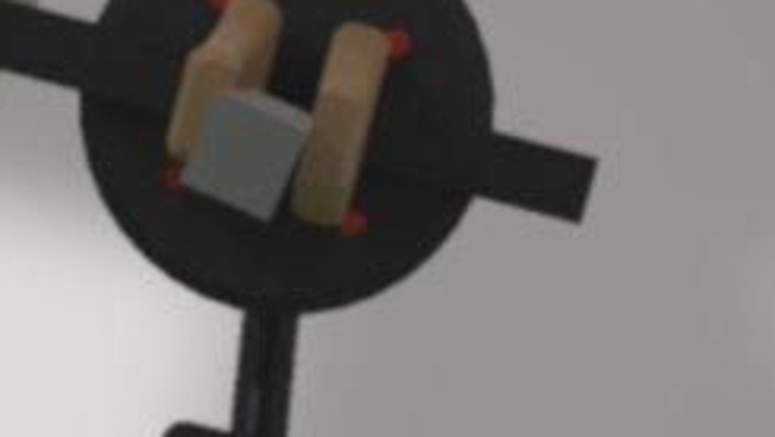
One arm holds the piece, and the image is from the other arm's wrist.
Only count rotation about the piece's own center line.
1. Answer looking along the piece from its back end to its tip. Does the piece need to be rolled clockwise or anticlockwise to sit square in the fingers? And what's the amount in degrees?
10° clockwise
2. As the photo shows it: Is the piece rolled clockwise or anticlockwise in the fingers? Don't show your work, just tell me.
clockwise
